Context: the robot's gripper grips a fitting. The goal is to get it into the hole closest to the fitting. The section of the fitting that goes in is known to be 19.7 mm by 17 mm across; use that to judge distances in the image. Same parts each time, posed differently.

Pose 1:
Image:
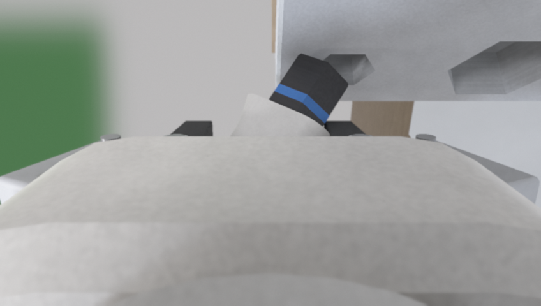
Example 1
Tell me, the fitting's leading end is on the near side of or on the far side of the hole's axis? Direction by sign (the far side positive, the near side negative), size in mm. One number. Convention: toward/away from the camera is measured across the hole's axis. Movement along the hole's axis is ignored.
-8.2
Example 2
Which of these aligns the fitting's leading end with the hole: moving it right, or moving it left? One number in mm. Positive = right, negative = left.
6.6
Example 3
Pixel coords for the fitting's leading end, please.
(321, 73)
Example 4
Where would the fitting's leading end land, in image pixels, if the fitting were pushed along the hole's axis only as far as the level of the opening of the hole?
(320, 58)
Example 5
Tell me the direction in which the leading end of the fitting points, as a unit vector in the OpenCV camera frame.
[0.54, -0.82, 0.18]

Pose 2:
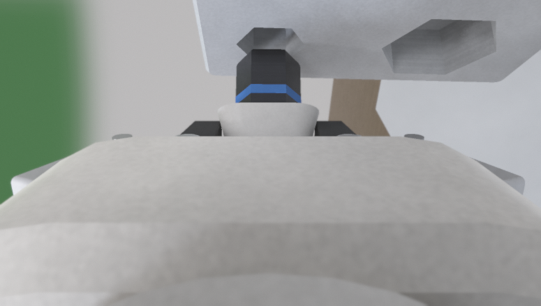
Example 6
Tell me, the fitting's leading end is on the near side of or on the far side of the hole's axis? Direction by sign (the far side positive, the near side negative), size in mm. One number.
4.8
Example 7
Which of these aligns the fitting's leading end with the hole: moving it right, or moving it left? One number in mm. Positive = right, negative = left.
0.8
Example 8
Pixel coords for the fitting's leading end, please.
(268, 63)
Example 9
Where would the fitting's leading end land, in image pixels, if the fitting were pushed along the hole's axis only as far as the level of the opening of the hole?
(268, 53)
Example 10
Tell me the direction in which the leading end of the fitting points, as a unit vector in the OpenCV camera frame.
[0.00, -0.95, 0.30]

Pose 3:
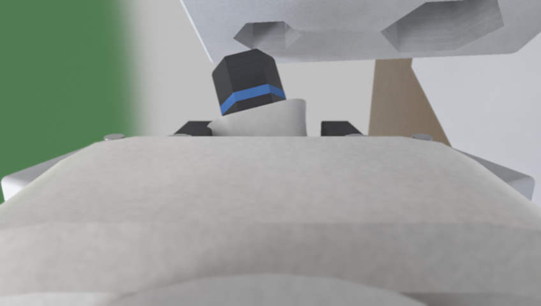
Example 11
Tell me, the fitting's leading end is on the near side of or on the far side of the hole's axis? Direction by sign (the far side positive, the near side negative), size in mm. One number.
2.1
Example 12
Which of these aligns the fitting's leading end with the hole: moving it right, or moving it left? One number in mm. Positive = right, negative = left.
7.5
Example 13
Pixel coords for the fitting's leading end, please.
(242, 64)
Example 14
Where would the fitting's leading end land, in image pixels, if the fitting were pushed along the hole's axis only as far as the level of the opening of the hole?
(242, 40)
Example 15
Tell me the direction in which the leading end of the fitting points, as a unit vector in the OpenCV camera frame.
[-0.26, -0.94, 0.22]

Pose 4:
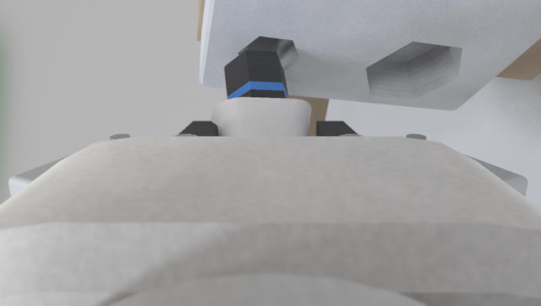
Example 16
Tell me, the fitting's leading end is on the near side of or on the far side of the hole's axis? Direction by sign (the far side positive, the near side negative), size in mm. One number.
-1.2
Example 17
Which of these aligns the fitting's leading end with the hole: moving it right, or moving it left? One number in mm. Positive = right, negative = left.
5.0
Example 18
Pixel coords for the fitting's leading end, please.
(254, 67)
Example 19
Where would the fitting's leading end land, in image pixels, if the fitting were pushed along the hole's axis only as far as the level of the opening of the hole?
(254, 54)
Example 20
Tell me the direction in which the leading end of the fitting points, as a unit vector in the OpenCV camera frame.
[-0.13, -0.90, 0.41]

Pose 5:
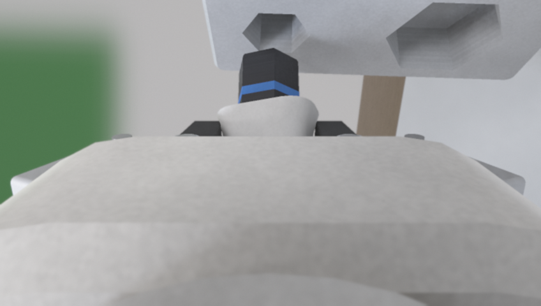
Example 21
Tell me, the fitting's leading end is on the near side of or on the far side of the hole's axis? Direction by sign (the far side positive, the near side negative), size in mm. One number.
5.9
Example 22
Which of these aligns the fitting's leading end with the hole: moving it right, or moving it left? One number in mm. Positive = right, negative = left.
2.1
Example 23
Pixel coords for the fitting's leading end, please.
(267, 65)
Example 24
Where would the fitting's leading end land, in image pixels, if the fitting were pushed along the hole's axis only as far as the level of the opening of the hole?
(268, 46)
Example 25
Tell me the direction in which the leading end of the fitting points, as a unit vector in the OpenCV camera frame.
[0.00, -0.93, 0.37]

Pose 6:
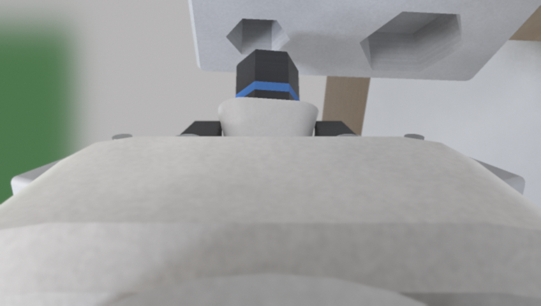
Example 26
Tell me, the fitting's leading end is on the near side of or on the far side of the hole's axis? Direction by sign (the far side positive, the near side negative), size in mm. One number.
-0.4
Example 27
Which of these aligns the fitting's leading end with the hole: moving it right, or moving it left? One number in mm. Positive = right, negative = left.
-3.1
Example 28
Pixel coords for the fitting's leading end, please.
(267, 65)
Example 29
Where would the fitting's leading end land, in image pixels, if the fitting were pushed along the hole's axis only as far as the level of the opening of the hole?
(267, 37)
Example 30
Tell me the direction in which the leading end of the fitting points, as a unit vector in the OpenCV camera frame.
[0.00, -0.92, 0.39]
